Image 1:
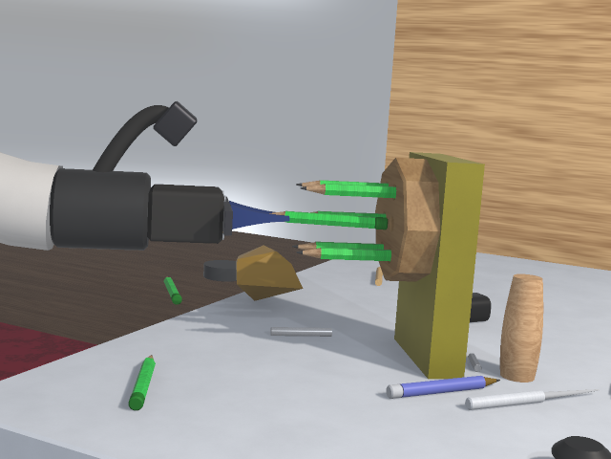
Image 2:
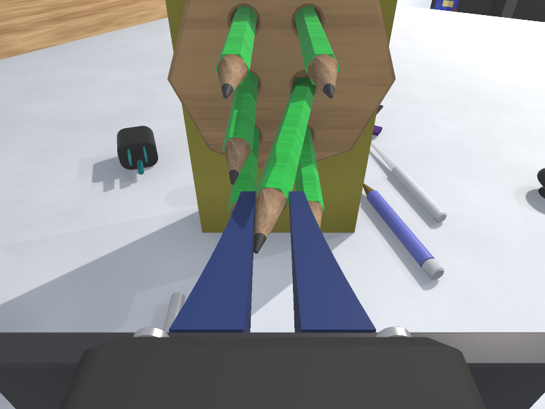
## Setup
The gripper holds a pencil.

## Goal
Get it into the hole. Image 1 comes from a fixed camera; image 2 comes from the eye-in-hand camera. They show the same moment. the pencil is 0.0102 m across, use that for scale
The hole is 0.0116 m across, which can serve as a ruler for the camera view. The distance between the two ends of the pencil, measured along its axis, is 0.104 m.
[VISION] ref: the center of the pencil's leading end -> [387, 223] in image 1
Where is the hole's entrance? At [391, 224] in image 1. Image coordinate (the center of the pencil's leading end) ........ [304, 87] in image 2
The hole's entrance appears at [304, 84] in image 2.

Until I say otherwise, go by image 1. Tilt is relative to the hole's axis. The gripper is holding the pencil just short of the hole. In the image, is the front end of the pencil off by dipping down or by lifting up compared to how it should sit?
down
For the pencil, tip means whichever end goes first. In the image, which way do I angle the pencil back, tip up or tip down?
Tip up
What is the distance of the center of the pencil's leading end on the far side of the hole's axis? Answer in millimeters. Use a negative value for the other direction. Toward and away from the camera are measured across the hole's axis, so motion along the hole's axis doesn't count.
0
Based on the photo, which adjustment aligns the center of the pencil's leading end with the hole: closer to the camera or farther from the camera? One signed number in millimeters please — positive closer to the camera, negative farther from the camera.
0
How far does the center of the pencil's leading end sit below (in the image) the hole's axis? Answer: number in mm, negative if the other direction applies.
0
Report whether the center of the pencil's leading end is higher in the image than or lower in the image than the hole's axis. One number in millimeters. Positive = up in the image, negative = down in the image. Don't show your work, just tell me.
0
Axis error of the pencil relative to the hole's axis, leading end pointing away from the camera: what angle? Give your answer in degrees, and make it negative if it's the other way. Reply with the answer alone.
-10
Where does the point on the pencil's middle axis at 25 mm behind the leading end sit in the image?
[357, 221]
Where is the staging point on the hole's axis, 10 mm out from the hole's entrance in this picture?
[379, 223]
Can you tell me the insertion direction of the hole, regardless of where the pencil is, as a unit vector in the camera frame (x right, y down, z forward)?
[0.99, 0.04, 0.15]
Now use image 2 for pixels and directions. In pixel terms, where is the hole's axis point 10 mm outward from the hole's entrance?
[306, 93]
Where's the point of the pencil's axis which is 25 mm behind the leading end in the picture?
[297, 110]
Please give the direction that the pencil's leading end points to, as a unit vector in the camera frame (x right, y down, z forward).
[0.17, -0.61, 0.78]
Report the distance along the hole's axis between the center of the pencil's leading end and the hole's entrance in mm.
3 mm
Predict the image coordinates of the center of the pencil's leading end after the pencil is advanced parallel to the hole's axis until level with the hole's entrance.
[303, 84]
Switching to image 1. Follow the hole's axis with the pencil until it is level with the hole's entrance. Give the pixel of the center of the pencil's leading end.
[391, 224]
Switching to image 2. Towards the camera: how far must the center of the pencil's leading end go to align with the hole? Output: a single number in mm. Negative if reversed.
0
